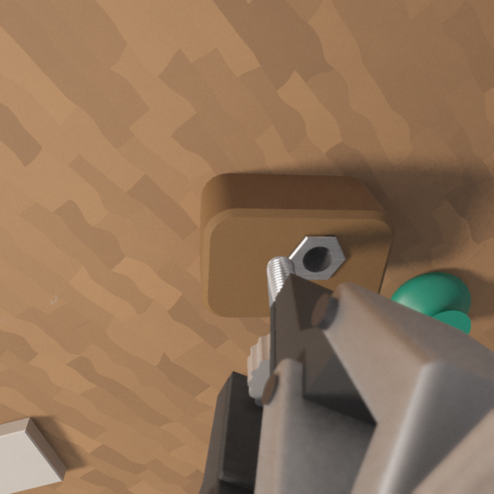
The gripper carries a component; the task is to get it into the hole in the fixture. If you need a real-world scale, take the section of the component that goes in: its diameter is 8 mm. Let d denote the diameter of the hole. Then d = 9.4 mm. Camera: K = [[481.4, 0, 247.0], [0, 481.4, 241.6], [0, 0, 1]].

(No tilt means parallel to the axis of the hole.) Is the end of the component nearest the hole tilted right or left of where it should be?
right
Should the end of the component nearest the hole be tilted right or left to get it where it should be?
left
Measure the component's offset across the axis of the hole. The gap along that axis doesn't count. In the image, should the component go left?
No
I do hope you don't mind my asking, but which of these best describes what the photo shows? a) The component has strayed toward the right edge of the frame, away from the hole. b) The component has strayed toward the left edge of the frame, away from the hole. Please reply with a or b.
b
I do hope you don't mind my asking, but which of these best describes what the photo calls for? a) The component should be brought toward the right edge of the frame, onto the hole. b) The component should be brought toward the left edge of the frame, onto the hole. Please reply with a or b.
a
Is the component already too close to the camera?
Yes
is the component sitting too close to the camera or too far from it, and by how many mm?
too close to the camera, 8.4 mm
